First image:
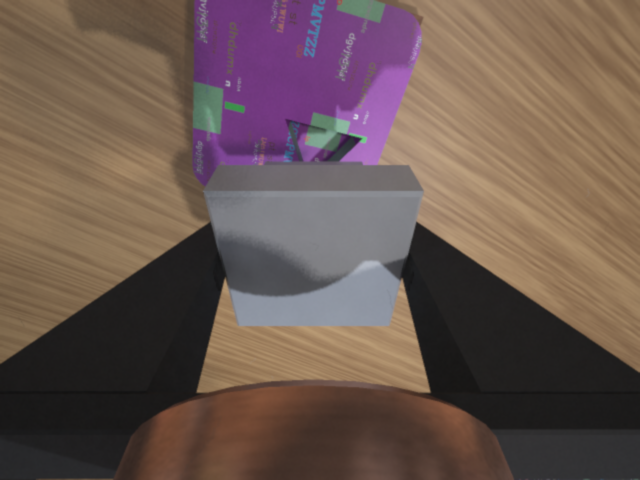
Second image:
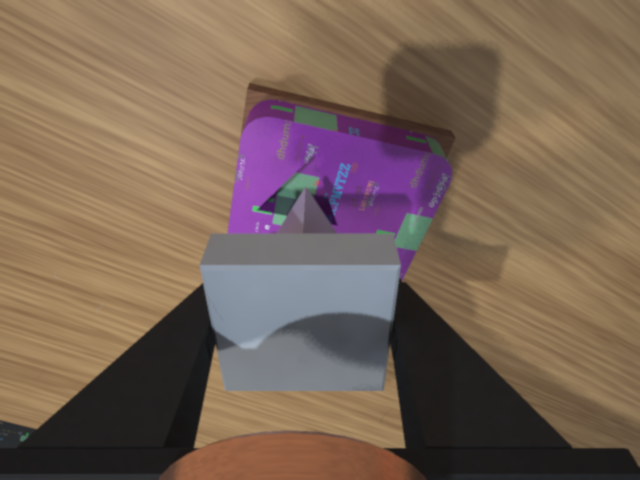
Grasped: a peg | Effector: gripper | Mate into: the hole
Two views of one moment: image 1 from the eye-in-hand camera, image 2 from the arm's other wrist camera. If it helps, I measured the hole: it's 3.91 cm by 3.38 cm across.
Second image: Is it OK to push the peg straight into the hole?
Not yet. Swing the peg's back end 3° to the far side, pivoting on its leading end. Turn it 14° clockwise, as seen from its back end. Move the peg 2 mm left and 4 mm to the far side. Then guide it straight in.
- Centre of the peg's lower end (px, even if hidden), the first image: (313, 185)
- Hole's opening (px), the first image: (319, 151)
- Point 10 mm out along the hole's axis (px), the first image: (319, 157)
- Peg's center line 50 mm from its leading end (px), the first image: (313, 267)
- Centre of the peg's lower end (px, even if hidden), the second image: (306, 236)
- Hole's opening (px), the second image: (302, 198)
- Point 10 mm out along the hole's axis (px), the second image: (302, 210)
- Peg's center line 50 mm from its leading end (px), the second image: (302, 331)
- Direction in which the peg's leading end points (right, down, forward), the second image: [0.00, -0.57, 0.82]
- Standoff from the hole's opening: 33 mm
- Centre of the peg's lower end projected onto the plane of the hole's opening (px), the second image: (308, 191)
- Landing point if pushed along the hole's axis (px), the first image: (313, 158)
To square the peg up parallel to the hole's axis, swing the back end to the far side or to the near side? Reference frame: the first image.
Near side
